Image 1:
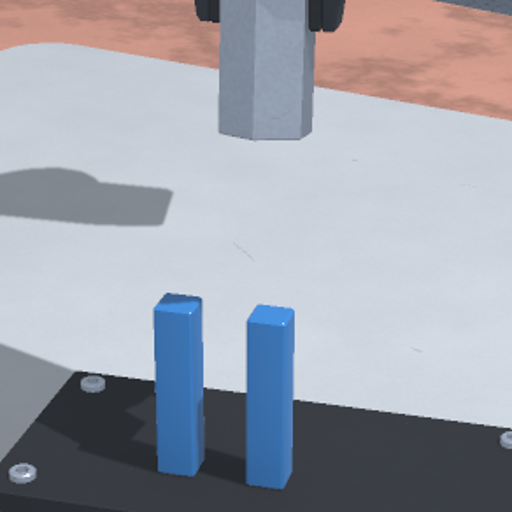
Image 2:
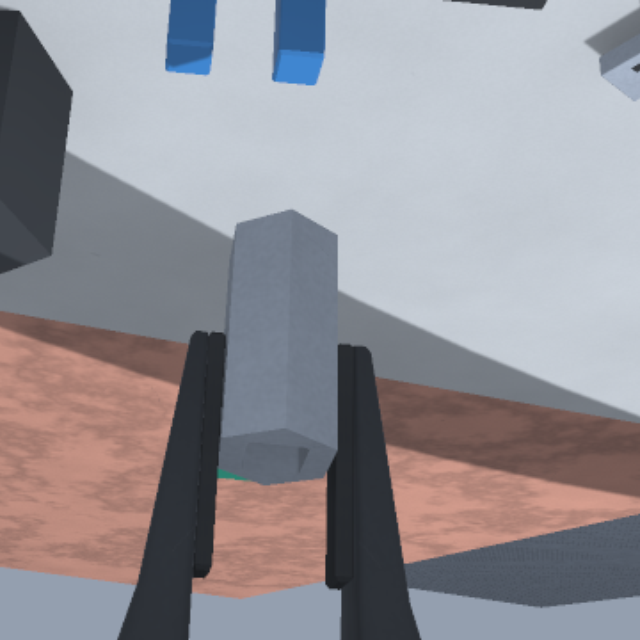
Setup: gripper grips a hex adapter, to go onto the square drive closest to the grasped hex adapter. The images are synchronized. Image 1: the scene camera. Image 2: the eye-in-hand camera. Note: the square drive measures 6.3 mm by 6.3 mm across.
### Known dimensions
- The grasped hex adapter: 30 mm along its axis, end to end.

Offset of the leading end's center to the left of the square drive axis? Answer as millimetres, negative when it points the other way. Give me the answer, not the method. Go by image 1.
1.1
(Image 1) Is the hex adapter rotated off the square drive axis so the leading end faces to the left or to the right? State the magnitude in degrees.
left, 1°
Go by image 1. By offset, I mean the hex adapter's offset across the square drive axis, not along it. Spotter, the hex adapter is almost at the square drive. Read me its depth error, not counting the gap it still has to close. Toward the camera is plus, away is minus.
-1.7 mm
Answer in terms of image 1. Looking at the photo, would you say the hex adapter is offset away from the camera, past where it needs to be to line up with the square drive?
Yes
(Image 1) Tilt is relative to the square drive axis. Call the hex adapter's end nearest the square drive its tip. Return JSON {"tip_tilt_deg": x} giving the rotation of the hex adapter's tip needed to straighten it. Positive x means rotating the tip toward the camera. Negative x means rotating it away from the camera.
{"tip_tilt_deg": -10}
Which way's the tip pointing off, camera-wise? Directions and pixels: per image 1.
Toward the camera.
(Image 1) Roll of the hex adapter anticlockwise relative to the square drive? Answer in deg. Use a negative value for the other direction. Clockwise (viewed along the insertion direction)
0
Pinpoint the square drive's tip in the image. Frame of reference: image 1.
(271,313)
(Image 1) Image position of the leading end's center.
(265,133)
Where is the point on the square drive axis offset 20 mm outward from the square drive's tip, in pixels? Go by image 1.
(272,192)
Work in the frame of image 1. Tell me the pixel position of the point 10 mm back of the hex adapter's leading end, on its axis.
(267,65)
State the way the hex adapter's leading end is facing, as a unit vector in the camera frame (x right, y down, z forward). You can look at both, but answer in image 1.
[-0.05, 0.94, 0.33]
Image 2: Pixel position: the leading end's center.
(282,246)
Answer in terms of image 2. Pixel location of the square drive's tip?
(297,70)
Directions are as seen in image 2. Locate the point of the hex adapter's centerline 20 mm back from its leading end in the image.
(277,380)
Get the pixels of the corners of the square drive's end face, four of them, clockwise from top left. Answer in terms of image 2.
(281,54), (321,58), (313,85), (275,81)
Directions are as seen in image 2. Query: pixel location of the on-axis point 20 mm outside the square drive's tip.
(293,194)
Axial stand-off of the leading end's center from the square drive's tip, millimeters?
28.6 mm
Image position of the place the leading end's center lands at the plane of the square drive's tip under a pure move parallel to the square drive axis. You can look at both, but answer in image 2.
(288,62)
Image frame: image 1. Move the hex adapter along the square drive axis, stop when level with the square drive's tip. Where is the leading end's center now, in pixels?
(263,308)
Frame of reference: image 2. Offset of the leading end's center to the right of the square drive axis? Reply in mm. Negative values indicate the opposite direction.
-1.3
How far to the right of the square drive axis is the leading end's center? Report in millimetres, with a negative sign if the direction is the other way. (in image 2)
-1.3
